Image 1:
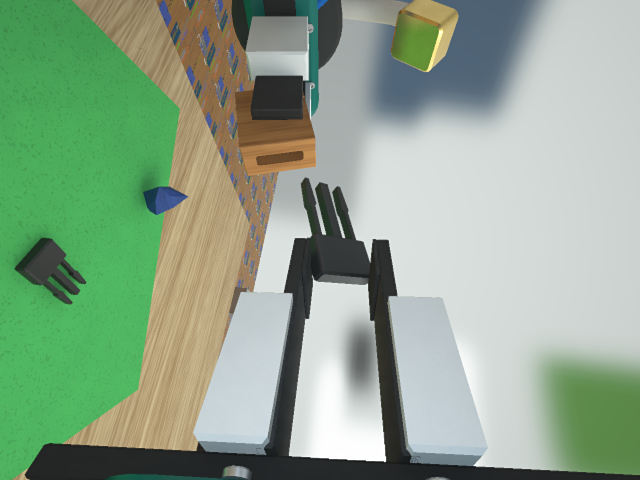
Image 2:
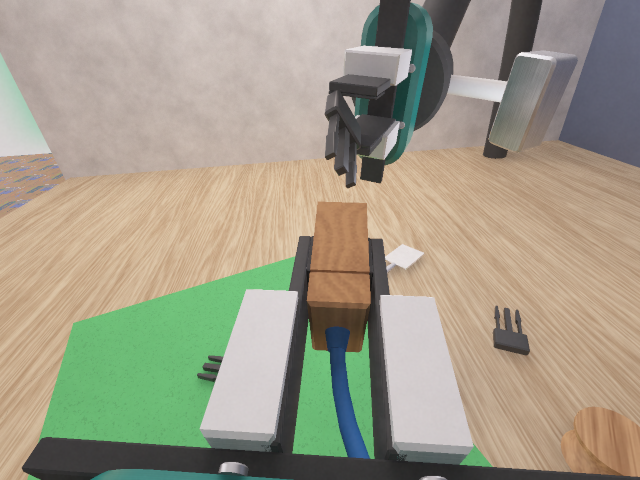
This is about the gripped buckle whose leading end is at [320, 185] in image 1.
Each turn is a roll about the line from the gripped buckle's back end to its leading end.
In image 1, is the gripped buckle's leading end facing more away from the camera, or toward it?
away
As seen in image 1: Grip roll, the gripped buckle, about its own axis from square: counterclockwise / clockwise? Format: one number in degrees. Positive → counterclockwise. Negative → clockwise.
-33
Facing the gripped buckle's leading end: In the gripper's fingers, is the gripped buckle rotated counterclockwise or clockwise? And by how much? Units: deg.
33° counterclockwise
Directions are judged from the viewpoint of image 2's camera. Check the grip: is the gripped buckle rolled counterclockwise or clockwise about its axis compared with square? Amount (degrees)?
33° counterclockwise
